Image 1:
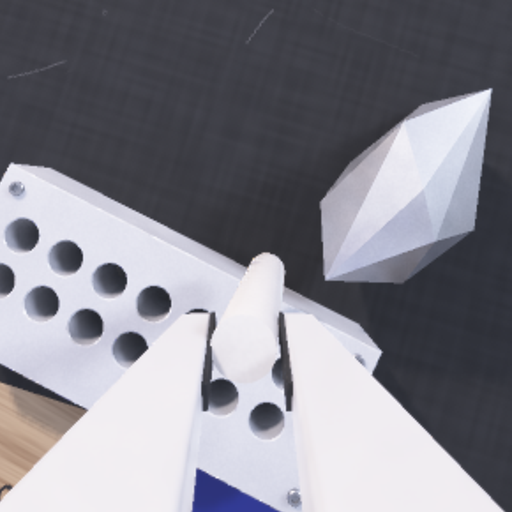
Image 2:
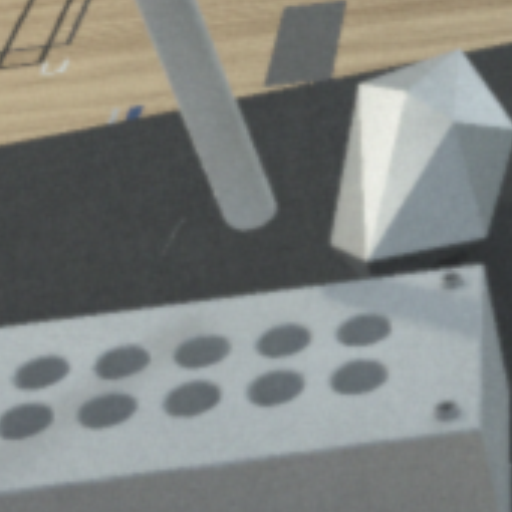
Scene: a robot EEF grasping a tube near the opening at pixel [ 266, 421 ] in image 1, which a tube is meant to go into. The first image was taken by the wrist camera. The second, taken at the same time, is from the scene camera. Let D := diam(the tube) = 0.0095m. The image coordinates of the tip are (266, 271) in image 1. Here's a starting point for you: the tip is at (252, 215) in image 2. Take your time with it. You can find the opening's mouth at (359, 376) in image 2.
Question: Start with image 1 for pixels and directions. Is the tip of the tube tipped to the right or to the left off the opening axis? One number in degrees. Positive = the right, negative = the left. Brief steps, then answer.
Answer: Tip at (266, 271)
50 mm back along its center line: (250, 325)
If it were straight, that would be at (278, 319)
The difference has a component of 28.7 px to the left
At about 6.1 px/mm, that's 28.7 / 6.1 = 4.7 mm
Its back end leans asin(4.7 / 50) = 5° that way, so its tip points to the right
Final answer: 5
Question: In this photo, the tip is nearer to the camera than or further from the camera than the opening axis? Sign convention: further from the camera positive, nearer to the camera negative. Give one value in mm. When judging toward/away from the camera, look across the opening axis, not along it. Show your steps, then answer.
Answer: Image 1: tip at (266, 271), opening at (266, 421)
Image 2: tip at (252, 215), opening at (359, 376)
Let g be the gap along the axis, d the offset away from image 1's camera, and s the offset to the right in image 1
s ≈ 5.1 mm
In image 1 it looks -34.5 mm out along the axis: 0.4 g + 0.92 d - 0.04 s = -34.5
In image 2 it looks 33.1 mm out along the axis: 0.83 g - 0.52 d + 0.21 s = 33.1
Solving: g = 12.0 mm, d = -42.5 mm
Final answer: -42.5
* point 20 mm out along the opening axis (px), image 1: (270, 460)
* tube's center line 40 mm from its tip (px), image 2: (174, 22)
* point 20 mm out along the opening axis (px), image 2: (333, 277)
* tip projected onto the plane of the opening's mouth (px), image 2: (268, 271)
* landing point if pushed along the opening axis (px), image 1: (265, 264)
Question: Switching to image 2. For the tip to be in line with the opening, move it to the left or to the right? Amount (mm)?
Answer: right, 10.4 mm
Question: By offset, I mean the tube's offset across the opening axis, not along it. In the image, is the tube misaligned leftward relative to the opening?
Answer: Yes
